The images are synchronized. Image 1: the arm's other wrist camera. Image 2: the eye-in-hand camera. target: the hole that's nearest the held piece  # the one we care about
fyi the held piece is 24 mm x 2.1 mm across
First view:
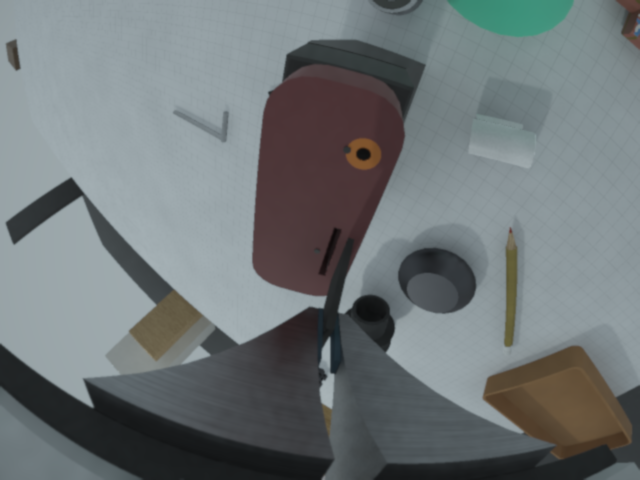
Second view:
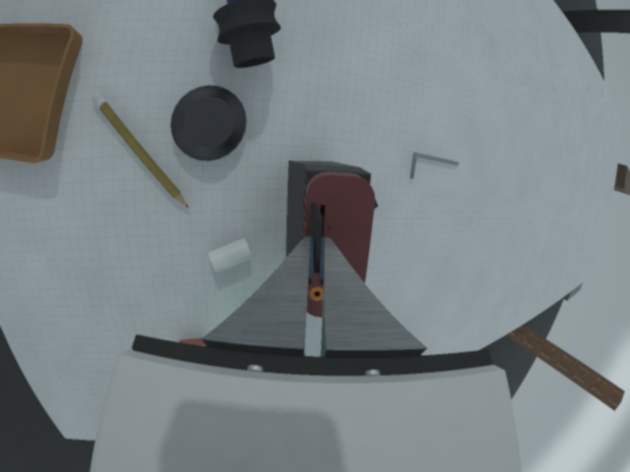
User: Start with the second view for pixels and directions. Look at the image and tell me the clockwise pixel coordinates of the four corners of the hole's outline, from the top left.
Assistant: (320, 204), (325, 205), (322, 250), (317, 249)
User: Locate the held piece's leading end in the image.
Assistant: (312, 225)
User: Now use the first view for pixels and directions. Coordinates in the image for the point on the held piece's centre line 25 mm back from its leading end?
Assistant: (325, 325)
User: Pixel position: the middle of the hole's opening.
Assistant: (329, 254)
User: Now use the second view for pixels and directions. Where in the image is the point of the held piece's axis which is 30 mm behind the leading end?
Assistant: (318, 245)
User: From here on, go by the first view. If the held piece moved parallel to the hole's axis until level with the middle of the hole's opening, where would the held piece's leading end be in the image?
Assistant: (341, 260)
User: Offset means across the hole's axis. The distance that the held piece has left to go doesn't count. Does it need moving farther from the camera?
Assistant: No.
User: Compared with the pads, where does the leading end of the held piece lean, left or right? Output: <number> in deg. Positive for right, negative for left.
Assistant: 5
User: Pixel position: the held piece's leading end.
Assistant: (341, 261)
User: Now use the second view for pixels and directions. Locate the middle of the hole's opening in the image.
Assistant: (321, 228)
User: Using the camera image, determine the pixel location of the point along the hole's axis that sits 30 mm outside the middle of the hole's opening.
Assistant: (325, 249)
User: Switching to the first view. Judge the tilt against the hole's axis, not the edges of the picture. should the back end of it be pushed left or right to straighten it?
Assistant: right
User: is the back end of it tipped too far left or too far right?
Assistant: left
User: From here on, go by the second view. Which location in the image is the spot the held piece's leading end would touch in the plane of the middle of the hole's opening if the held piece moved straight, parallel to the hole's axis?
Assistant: (312, 225)
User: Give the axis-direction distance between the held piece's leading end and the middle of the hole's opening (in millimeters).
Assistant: 0.5 mm
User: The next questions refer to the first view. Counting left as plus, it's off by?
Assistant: -4.6 mm
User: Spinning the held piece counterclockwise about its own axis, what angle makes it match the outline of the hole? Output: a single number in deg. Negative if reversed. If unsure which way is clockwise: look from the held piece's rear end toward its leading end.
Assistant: 0
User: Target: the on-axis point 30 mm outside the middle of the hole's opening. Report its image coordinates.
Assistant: (312, 333)
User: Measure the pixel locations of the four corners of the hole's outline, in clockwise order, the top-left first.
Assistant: (334, 227), (341, 229), (325, 275), (318, 274)
